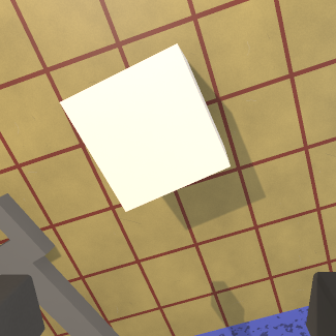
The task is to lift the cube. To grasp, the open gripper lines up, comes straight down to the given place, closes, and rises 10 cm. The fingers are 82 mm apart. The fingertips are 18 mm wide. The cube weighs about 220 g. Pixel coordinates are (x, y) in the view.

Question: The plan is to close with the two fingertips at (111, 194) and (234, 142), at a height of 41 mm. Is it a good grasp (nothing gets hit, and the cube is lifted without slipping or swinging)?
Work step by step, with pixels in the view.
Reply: Way in: clear.
The fingers overlap it by 22 mm from their tips.
Width at the pads: 62 mm
Once gripped, the pads press on it head-on.
Weight: about 220 g
Center of mass: (159, 128), 27 mm horizontally from the middle of where it's gripped
The pads can hold that.
Answer: Yes.
